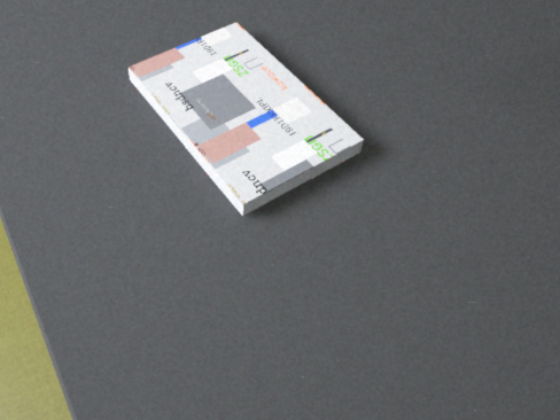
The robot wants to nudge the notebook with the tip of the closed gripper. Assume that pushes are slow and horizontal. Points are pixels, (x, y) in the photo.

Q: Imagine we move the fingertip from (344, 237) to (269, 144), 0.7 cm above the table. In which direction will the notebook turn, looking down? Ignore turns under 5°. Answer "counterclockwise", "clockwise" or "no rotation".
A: no rotation

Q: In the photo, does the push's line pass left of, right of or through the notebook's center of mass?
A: Through it

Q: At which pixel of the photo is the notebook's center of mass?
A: (239, 107)

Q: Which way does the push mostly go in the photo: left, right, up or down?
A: up
